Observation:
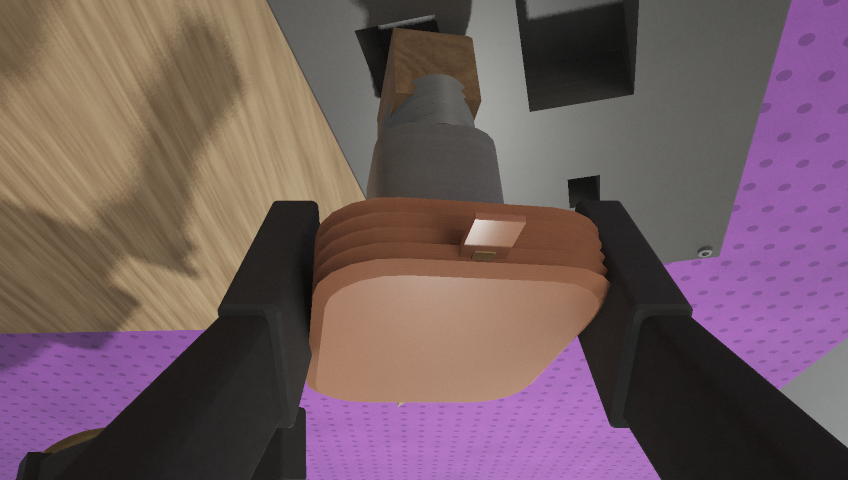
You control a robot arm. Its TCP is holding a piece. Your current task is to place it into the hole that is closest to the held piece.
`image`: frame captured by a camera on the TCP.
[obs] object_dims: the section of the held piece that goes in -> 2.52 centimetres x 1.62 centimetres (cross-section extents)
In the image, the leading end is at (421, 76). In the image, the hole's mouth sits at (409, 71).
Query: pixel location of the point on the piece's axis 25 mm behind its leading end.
(428, 166)
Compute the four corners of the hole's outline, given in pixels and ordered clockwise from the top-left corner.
(354, 30), (434, 14), (458, 107), (388, 119)
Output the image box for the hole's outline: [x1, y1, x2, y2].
[354, 14, 458, 119]
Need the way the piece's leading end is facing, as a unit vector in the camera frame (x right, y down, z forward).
[-0.06, -0.84, 0.54]
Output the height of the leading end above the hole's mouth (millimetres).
2.2
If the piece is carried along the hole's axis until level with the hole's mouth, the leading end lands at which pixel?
(421, 69)
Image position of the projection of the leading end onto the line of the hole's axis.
(409, 78)
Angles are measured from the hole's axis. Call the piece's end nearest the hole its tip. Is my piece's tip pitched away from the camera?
No.
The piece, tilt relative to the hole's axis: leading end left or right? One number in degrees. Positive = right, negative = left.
-3
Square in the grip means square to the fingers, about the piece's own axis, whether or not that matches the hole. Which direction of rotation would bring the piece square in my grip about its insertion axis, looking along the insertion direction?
Counterclockwise
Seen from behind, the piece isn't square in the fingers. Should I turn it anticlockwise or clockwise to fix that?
anticlockwise
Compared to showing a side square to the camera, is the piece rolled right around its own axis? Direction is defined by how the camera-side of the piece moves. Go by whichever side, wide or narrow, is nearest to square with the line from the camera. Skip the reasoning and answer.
Yes
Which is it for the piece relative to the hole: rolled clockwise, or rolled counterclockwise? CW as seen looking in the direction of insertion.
Clockwise
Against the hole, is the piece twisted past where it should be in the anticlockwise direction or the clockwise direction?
clockwise
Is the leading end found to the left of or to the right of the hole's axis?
Right
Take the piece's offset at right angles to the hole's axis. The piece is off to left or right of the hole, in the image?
Right
